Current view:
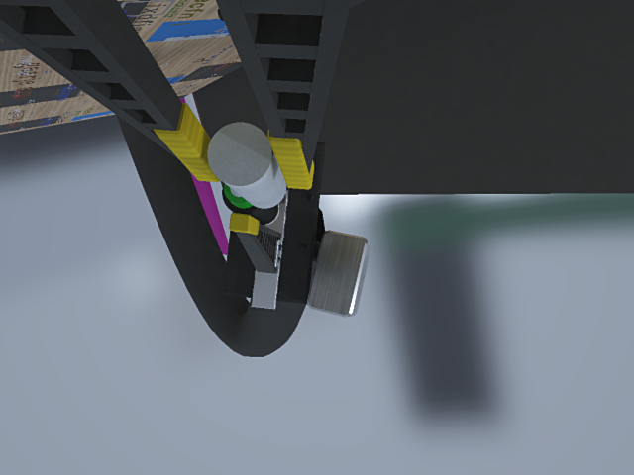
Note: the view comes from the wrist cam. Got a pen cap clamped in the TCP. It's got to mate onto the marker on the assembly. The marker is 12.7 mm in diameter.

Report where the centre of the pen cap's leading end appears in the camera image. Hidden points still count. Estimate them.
[264, 186]
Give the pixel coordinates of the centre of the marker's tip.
[235, 185]
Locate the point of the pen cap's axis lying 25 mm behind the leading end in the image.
[254, 173]
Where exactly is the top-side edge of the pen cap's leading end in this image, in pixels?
[264, 165]
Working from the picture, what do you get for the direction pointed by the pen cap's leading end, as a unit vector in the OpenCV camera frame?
[0.00, 0.04, 1.00]
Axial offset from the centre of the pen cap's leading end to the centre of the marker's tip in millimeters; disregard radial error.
Hard to tell from nearly end-on: probably 0 to 6 mm. A side view would help.
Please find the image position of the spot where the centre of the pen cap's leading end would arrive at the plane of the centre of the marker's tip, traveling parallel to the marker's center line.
[264, 187]
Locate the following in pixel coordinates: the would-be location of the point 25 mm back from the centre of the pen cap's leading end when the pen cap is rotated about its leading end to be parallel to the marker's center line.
[254, 173]
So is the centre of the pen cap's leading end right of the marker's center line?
yes
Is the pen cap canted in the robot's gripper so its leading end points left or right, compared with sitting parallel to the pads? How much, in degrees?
left, 6°
